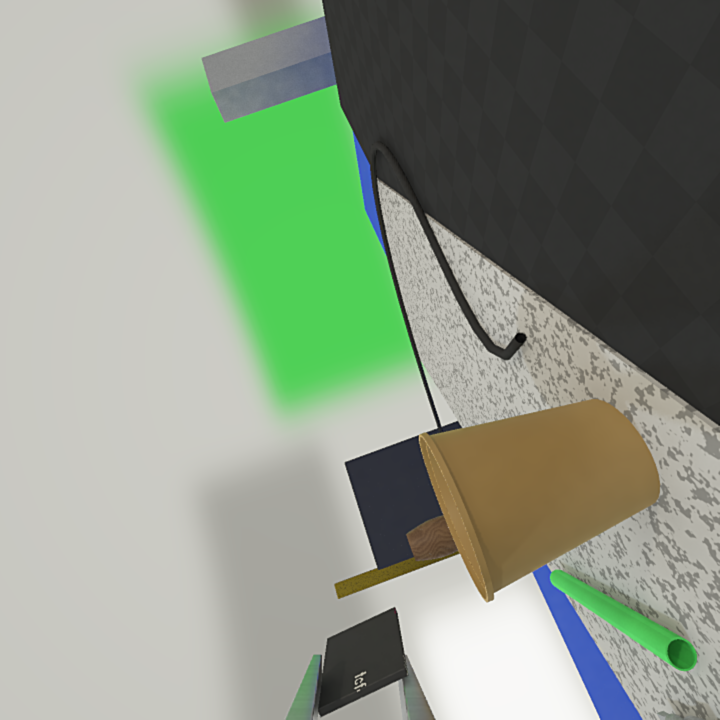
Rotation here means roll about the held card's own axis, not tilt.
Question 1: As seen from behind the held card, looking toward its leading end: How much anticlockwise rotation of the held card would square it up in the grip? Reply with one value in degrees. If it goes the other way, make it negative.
-24

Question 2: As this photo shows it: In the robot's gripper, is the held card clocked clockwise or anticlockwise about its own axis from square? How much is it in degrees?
24° anticlockwise

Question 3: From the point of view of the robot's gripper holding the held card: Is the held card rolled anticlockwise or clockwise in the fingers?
Anticlockwise

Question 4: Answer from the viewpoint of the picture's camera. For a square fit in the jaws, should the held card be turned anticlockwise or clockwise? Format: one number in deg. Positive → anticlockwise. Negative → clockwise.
-24
